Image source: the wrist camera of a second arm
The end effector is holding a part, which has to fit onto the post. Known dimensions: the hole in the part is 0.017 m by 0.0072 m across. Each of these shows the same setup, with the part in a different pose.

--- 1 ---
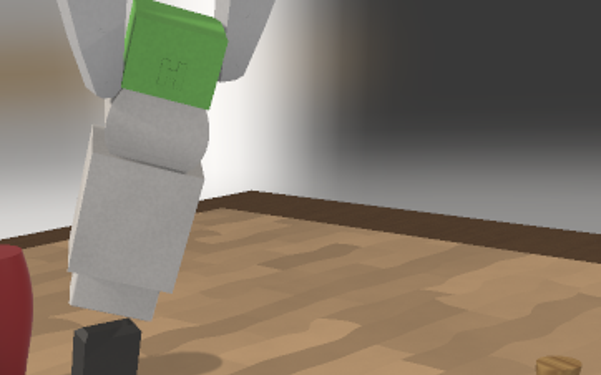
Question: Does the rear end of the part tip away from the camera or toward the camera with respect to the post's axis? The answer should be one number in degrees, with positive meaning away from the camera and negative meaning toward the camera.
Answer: +3
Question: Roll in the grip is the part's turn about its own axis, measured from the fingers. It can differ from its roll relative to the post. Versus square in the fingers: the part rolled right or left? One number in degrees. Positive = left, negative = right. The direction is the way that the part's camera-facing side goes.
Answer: +28
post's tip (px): [108, 325]

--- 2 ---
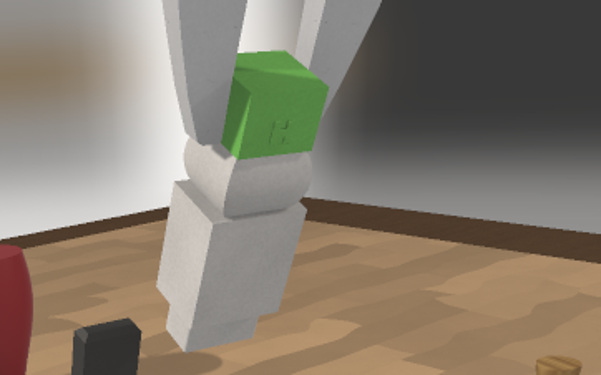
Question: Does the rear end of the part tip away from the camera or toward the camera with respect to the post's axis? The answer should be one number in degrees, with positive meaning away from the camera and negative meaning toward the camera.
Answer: -4
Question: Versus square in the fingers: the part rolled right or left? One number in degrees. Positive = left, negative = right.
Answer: +2
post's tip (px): [108, 325]

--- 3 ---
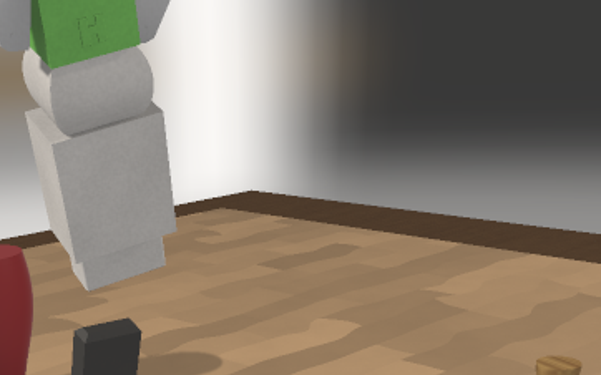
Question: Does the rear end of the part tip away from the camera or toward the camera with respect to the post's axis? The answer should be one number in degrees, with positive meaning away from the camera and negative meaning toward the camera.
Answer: -4
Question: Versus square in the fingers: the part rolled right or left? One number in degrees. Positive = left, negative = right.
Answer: +7
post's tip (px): [108, 325]

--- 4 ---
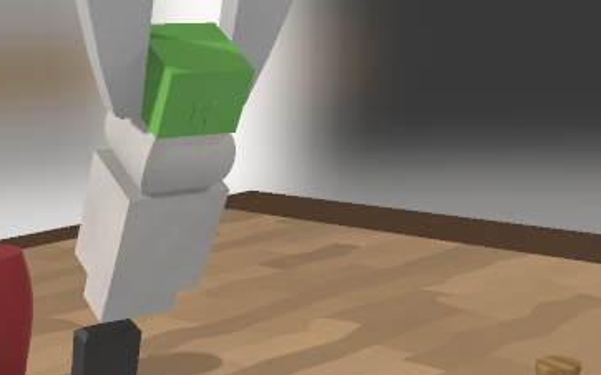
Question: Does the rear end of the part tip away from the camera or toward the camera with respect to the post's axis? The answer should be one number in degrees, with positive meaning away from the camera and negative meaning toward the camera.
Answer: -10
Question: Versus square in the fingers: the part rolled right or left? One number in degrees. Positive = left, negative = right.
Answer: 0
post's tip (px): [108, 325]

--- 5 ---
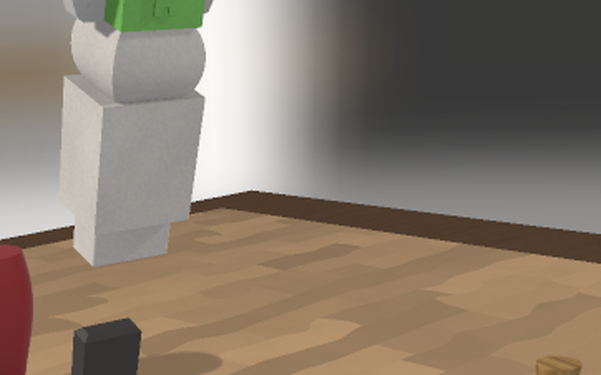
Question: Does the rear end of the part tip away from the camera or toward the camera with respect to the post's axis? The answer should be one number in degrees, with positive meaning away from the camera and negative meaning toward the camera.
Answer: 0
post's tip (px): [108, 325]

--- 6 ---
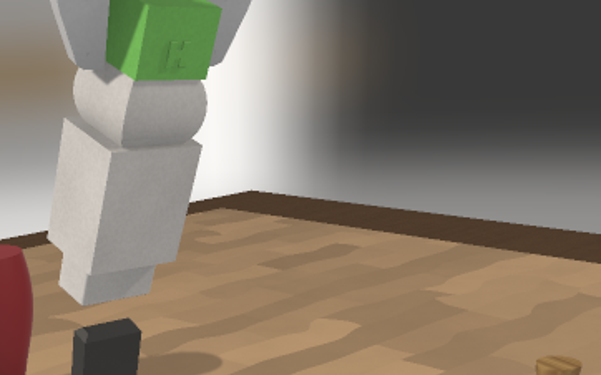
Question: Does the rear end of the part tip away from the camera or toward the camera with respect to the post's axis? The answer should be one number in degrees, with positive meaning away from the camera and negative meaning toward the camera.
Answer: +2
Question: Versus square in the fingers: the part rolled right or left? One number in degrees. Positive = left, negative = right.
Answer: -13
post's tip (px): [108, 325]

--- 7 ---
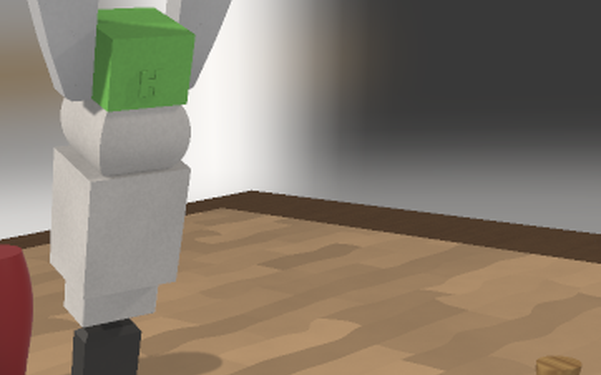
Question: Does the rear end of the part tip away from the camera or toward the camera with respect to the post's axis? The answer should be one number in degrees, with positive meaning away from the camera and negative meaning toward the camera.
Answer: 0
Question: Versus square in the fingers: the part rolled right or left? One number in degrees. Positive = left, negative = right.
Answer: 0
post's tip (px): [108, 325]

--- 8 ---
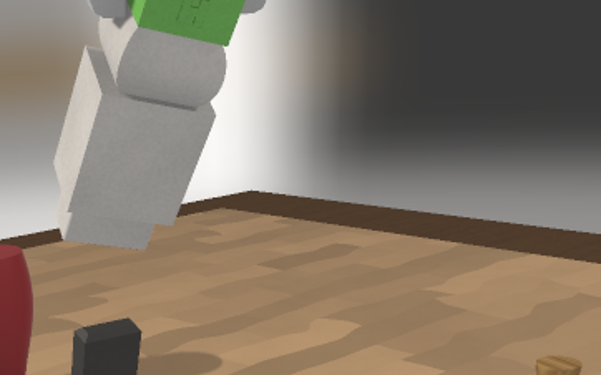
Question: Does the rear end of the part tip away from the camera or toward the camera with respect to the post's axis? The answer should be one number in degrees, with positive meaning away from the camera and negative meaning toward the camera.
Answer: -8
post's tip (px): [108, 325]
